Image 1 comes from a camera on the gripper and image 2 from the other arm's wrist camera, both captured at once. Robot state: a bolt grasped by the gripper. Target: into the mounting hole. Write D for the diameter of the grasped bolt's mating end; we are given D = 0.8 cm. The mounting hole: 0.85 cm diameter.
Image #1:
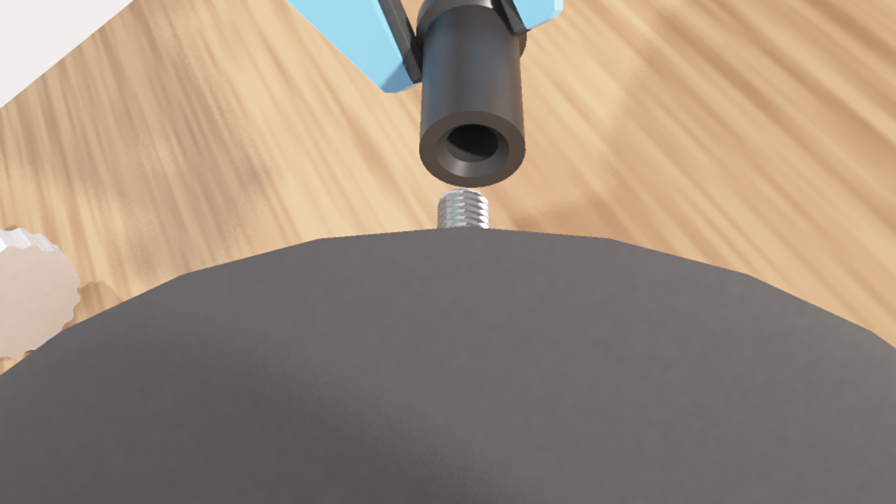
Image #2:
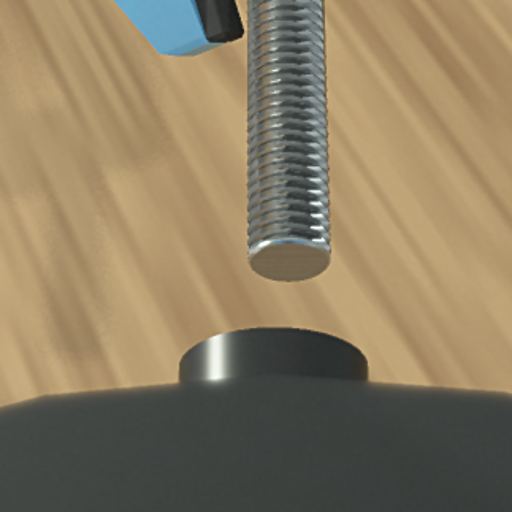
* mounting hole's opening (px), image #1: x=472, y=151
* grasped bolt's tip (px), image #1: x=463, y=204
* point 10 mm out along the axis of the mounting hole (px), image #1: x=472, y=197
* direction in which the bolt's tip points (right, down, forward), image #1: [0.01, -0.77, 0.63]
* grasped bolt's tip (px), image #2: x=289, y=262
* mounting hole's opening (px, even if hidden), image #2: x=273, y=369
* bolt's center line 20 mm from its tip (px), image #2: x=286, y=85
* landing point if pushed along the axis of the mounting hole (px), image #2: x=290, y=368
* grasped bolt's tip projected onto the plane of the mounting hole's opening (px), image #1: x=463, y=154

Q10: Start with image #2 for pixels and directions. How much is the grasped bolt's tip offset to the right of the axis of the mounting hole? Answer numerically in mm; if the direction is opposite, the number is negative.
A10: 1.6

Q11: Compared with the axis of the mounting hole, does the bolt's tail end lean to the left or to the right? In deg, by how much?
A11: 0.0 degrees

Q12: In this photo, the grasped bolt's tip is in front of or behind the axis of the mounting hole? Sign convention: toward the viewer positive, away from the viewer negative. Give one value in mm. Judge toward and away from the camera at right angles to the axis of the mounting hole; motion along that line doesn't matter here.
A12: 0.2

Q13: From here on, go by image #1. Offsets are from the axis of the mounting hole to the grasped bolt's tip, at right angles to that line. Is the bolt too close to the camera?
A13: No.
